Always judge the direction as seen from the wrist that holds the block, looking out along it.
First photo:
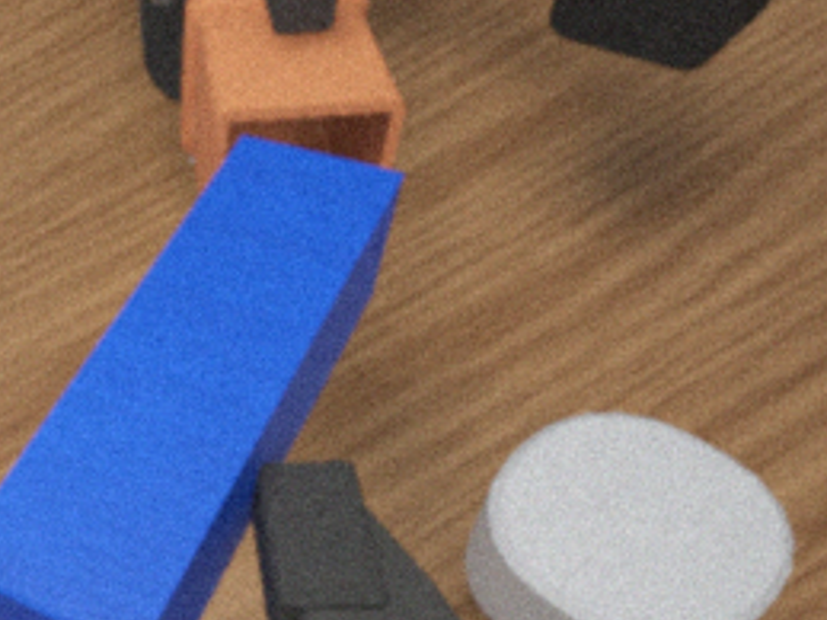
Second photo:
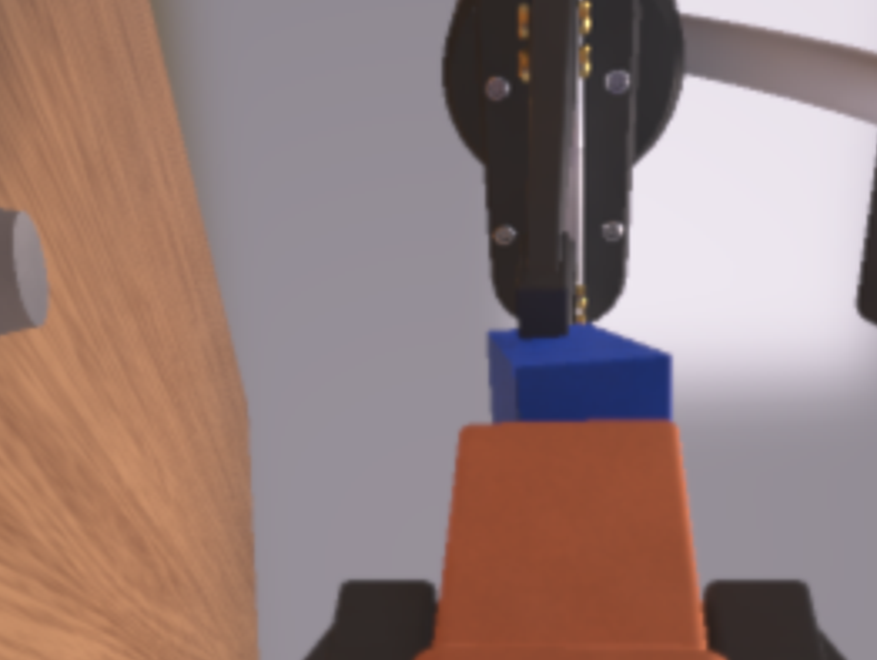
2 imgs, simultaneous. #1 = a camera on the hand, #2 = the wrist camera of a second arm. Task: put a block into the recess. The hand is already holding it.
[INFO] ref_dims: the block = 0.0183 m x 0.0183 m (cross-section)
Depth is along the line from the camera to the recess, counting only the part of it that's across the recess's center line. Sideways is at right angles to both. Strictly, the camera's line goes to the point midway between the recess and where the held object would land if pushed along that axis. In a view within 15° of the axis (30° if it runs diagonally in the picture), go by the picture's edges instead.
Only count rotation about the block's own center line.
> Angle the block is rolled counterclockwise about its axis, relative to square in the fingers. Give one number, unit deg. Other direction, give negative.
2
